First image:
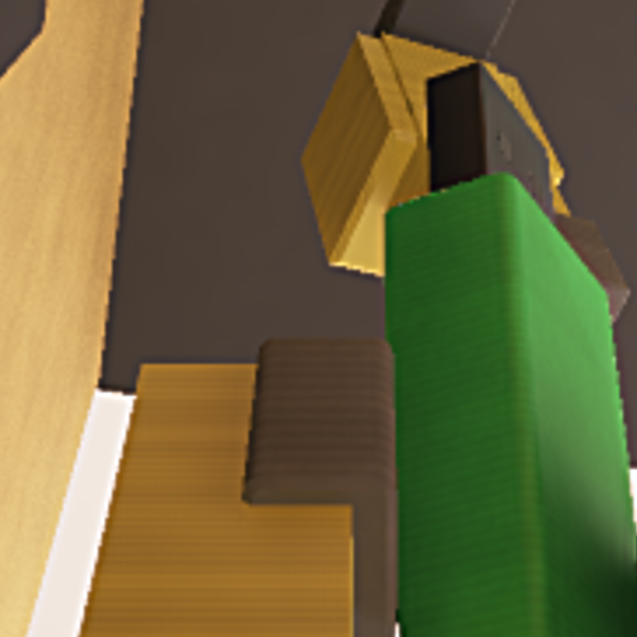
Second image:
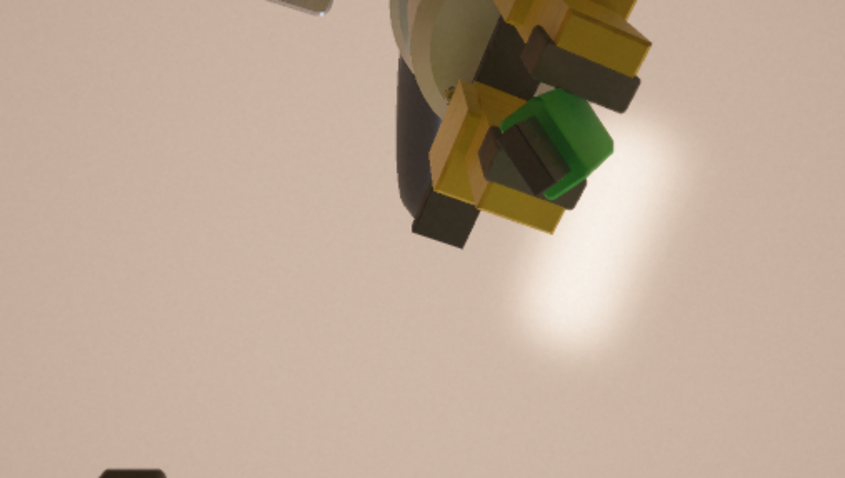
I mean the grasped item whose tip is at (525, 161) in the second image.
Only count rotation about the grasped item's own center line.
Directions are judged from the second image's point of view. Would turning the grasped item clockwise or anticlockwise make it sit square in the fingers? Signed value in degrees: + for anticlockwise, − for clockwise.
+29
